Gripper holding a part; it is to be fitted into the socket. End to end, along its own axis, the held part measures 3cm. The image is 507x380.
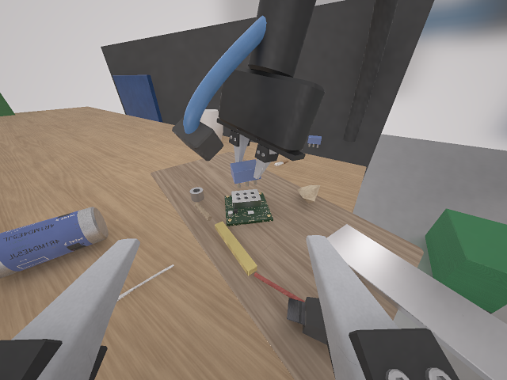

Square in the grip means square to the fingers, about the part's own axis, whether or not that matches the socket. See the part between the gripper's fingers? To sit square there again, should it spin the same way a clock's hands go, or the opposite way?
It should spin the opposite way to a clock's hands, by 27°.

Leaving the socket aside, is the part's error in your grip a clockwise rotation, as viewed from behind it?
Yes

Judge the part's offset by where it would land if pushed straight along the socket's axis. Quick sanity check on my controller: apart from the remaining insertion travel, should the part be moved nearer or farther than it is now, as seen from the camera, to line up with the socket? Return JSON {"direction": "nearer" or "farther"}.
{"direction": "farther"}

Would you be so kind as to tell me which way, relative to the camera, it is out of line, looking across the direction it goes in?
Toward the camera

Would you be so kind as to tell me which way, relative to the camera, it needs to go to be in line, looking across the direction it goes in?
Away from the camera
